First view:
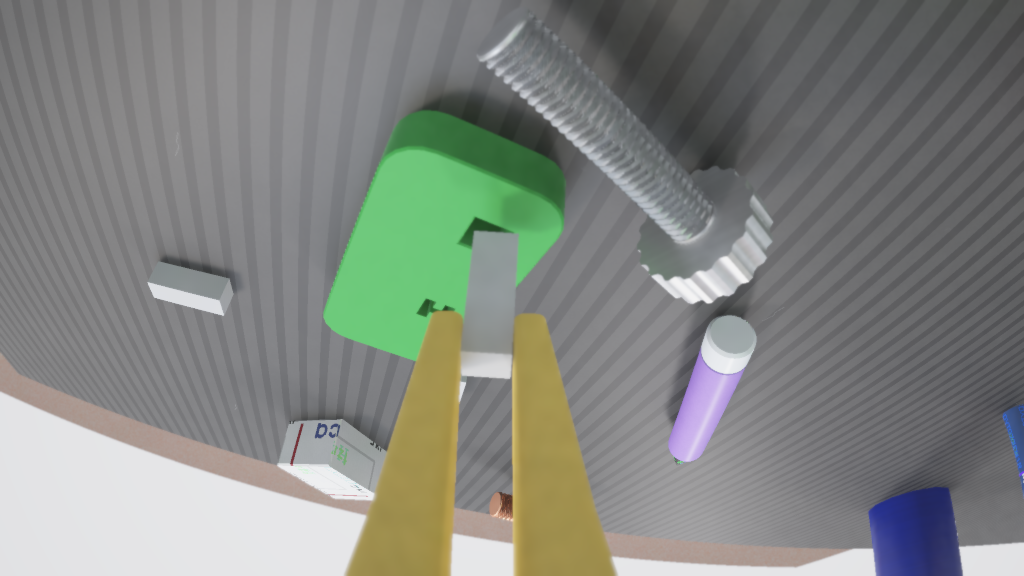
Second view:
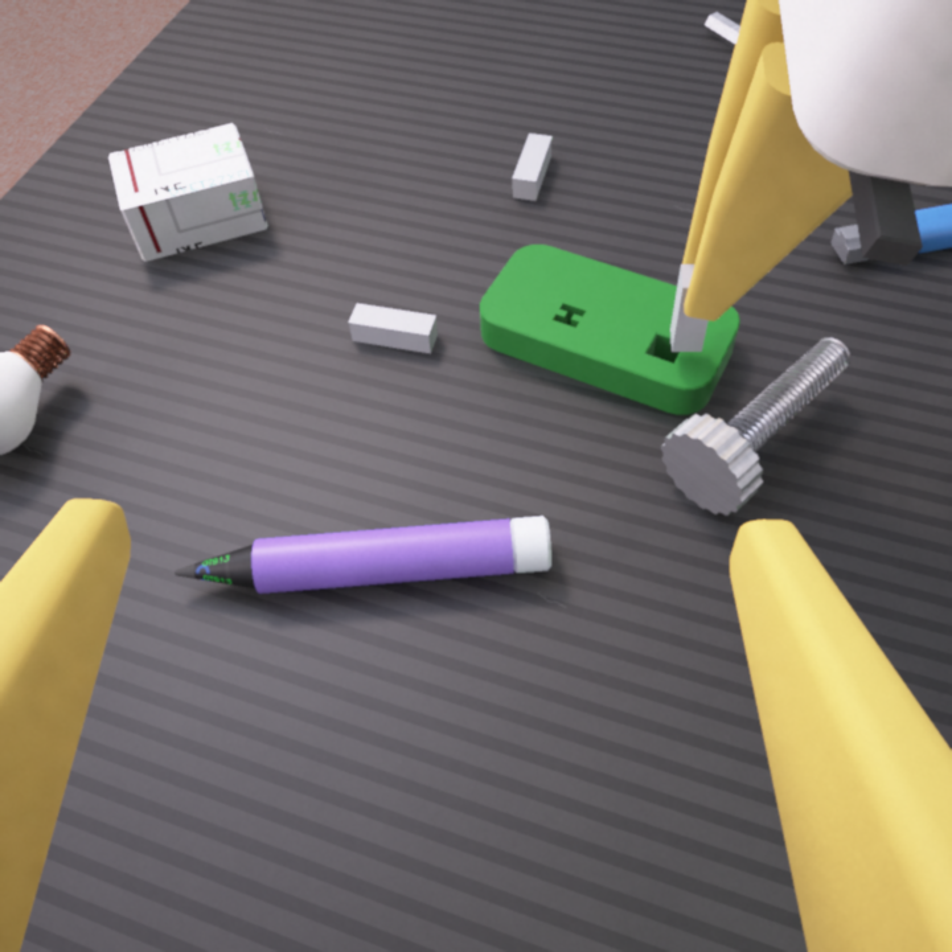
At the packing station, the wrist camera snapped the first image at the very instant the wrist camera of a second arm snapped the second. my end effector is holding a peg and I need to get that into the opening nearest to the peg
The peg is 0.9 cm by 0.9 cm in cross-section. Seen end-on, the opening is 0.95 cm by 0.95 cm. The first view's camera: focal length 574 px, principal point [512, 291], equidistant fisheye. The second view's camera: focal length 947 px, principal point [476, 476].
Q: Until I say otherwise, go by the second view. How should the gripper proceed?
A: Tilt the peg's back end 3° away from the camera, pivoting on its tip. Turn it 24° clockwise, as seen from its back end. Shift the peg 6 mm left and 2 mm away from the camera. Then push it straight in.
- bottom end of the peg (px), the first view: [496, 246]
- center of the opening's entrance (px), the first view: [486, 238]
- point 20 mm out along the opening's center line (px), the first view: [473, 311]
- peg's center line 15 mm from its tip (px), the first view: [491, 306]
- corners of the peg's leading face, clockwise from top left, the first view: [474, 230], [518, 233], [516, 261], [474, 259]
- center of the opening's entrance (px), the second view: [665, 347]
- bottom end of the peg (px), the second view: [685, 340]
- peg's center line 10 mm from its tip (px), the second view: [690, 318]
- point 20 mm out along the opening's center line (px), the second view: [673, 302]
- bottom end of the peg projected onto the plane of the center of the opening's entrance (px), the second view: [682, 355]
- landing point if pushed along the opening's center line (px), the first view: [499, 223]
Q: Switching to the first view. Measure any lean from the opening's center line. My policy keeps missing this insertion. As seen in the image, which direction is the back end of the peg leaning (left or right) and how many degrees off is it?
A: Right, 3 degrees
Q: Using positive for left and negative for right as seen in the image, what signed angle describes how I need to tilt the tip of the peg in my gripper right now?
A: -3°
